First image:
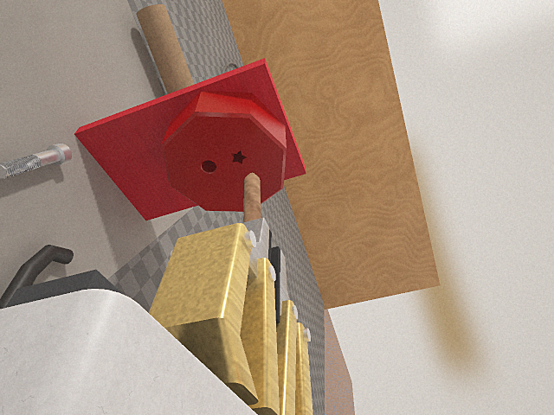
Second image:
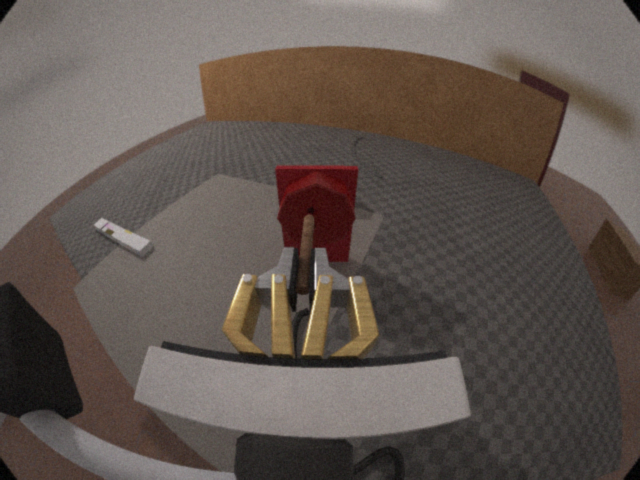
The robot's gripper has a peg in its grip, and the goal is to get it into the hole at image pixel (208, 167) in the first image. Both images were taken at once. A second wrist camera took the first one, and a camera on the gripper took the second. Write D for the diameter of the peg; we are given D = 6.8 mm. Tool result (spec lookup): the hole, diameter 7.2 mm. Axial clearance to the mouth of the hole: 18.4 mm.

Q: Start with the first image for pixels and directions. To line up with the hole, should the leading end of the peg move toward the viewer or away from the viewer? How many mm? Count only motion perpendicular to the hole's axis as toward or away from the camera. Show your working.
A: The first image: tip at [252, 175], hole at [208, 167]
The second image: tip at [309, 216], hole at [311, 226]
Let g be the gap along the axis, d the offset away from the first image's camera, and s the offset to the right in the first image
s ≈ 20.3 mm
In the first image it looks -0.6 mm out along the axis: 0.59 g + 0.8 d - 0.07 s = -0.6
In the second image it looks -1.8 mm across the axis (right is positive): 0.89 d + 0.45 s = -1.8
Solving: g = 18.1 mm, d = -12.3 mm
=> away, 12.3 mm
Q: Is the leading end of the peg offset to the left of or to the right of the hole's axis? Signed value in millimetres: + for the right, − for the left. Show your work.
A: Tip at [252, 175], hole at [208, 167]
Gap along the axis ≈ 18.4 mm
Pushed straight in, it lands at [253, 152]
Its miss has a component of 42.3 px to the right
Scale that way ≈ 2.08 px/mm
Offset = 42.3 / 2.08 = 20.3 mm
=> 20.3
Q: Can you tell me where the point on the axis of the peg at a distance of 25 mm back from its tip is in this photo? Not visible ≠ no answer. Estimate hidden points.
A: [252, 212]
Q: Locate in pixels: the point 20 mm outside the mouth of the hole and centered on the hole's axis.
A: [203, 192]
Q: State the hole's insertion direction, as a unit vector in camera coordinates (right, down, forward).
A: [-0.02, -0.68, 0.73]
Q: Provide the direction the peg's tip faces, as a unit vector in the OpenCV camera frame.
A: [-0.05, -0.66, 0.75]
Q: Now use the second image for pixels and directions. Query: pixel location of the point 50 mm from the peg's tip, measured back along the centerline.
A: [304, 268]
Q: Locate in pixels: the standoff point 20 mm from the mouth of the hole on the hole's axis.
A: [310, 243]
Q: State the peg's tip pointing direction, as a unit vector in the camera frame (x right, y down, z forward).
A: [0.02, -0.63, 0.77]
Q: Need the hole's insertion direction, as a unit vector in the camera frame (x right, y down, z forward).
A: [0.01, -0.66, 0.75]
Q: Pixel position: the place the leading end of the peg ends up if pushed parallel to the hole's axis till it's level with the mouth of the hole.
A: [310, 201]
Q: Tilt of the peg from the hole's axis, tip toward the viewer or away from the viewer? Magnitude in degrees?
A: away, 2 degrees
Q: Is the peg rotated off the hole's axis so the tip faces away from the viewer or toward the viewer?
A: away
